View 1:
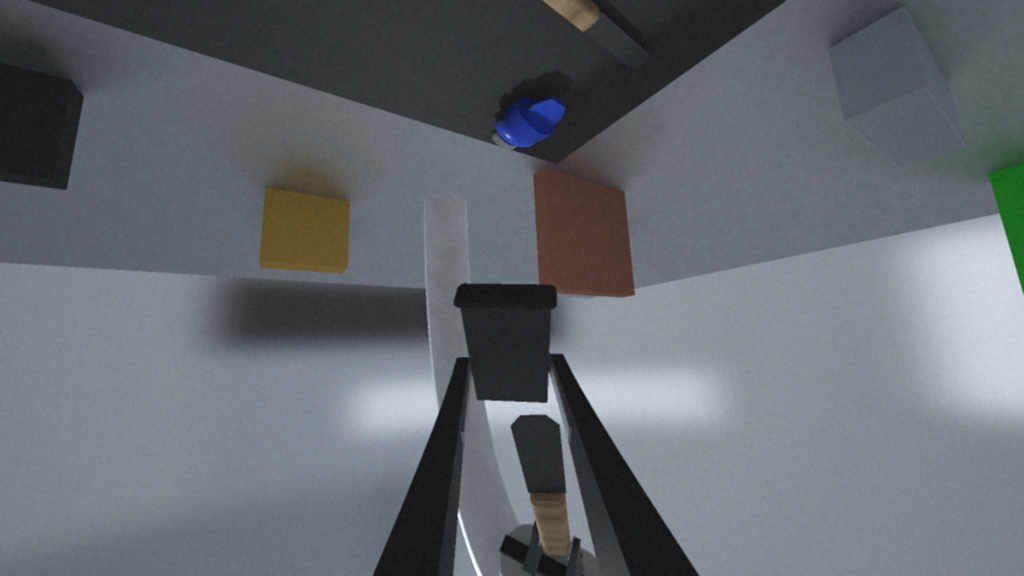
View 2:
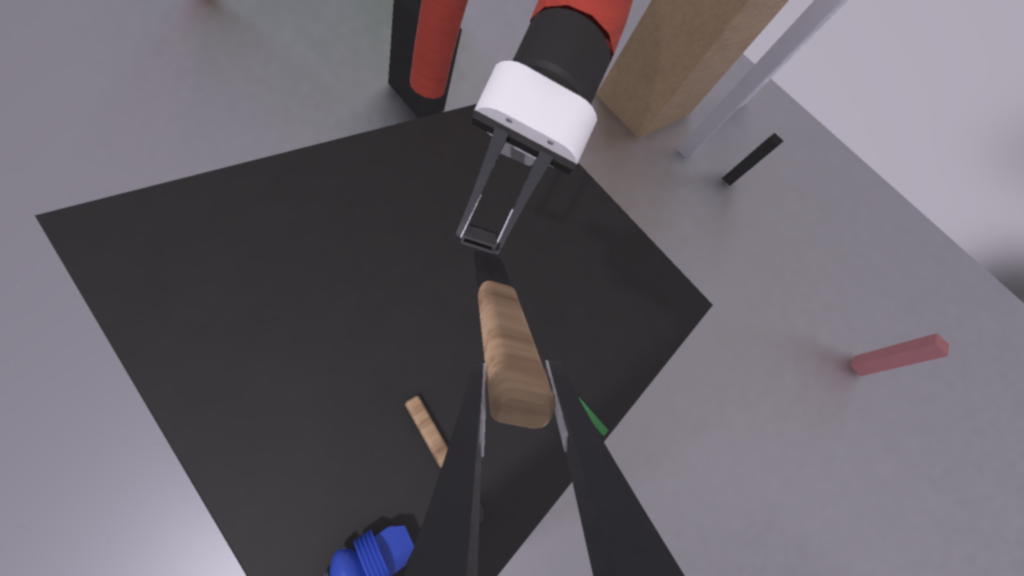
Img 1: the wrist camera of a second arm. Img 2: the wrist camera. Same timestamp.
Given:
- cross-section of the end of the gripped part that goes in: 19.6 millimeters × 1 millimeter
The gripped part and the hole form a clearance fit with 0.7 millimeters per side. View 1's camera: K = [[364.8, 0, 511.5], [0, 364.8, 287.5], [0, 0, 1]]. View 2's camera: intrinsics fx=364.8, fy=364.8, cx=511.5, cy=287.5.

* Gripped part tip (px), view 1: x=533, y=415
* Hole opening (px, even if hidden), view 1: x=512, y=394
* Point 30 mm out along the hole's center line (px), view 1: x=515, y=436
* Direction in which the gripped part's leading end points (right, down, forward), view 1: [-0.13, -0.76, -0.64]
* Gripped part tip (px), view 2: x=487, y=252
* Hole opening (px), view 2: x=478, y=244
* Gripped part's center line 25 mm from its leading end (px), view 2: x=489, y=263
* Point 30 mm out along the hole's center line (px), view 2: x=476, y=254
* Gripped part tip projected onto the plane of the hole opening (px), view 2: x=487, y=248
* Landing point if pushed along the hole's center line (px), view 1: x=532, y=393
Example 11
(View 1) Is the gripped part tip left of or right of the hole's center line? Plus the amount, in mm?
7.3 mm right
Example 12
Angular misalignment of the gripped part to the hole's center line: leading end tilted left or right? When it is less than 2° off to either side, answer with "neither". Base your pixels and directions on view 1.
Left
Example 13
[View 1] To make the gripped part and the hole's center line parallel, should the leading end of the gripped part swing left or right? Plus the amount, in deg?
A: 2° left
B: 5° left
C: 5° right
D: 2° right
C
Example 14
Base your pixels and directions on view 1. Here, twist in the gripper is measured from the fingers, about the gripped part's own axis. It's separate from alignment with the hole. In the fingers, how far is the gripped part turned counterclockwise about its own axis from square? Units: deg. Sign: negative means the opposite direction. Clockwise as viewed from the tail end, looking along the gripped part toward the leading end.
-21
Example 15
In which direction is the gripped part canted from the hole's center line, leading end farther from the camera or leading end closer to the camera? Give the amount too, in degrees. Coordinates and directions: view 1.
0°
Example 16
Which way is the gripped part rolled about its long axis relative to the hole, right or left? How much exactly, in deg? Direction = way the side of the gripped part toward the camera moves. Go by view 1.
0°
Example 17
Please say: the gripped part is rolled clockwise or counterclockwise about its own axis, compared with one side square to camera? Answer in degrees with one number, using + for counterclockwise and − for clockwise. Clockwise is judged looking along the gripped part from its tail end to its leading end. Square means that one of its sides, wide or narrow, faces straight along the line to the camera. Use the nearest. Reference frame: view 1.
+11
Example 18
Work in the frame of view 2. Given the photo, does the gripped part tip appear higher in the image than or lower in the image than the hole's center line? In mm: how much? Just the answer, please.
3.0 mm lower
